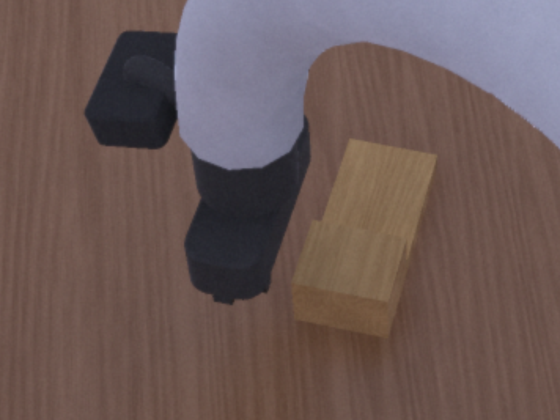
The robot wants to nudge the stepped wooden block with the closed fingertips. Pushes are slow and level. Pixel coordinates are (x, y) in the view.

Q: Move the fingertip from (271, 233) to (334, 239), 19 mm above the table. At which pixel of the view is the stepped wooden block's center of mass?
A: (361, 248)

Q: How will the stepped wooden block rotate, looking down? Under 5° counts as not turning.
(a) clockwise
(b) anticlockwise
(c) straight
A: c
